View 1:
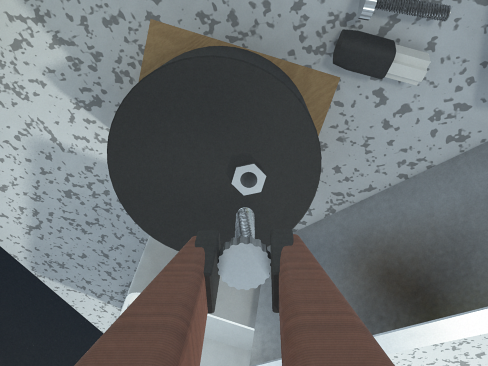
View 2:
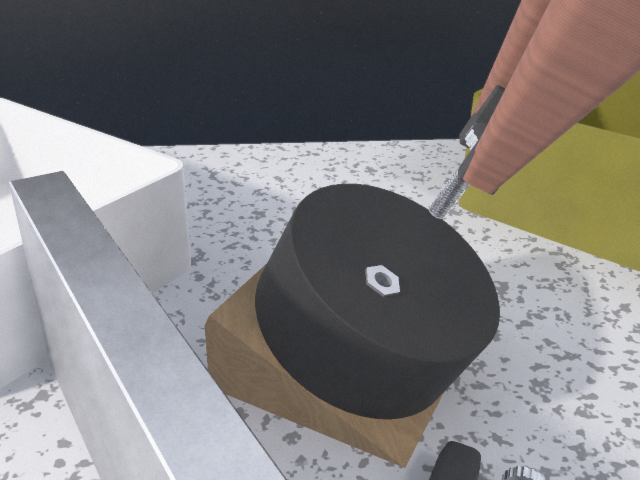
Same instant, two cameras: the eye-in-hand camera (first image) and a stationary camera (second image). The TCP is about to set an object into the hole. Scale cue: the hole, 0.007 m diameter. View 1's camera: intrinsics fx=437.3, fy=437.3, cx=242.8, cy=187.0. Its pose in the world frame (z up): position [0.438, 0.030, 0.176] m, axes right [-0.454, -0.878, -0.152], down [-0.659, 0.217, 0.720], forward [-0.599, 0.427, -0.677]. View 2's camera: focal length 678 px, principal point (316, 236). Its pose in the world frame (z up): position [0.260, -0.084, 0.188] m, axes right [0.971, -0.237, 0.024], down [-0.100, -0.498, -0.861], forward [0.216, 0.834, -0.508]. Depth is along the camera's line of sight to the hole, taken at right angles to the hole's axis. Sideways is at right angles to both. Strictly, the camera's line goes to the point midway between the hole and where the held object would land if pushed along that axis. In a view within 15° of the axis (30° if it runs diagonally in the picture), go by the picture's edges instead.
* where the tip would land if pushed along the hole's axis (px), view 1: (248, 176)
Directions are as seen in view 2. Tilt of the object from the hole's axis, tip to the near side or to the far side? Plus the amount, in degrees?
far side, 1.2°
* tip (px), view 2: (436, 212)
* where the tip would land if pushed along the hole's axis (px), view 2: (387, 281)
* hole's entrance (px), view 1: (248, 179)
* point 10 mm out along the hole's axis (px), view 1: (248, 189)
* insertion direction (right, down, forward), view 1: [0.04, -0.39, 0.92]
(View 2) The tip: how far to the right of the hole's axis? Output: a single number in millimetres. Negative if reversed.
1.5
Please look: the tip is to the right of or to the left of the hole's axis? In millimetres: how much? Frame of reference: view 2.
right, 1.5 mm
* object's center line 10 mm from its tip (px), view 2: (453, 190)
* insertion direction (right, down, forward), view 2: [-0.39, 0.68, 0.62]
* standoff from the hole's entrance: 34.7 mm
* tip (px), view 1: (245, 214)
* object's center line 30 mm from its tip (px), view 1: (244, 263)
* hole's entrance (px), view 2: (383, 279)
